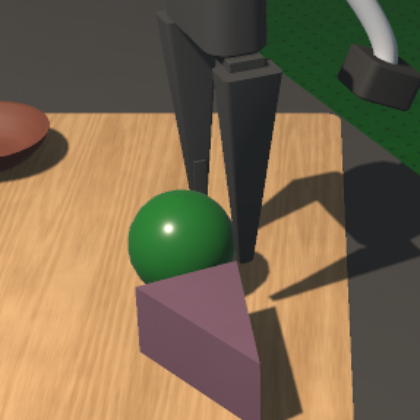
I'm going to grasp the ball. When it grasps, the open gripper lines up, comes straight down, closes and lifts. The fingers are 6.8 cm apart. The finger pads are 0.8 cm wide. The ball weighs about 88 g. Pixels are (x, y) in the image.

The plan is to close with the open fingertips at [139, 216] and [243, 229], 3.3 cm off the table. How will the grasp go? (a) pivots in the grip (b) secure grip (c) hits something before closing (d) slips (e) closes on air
d
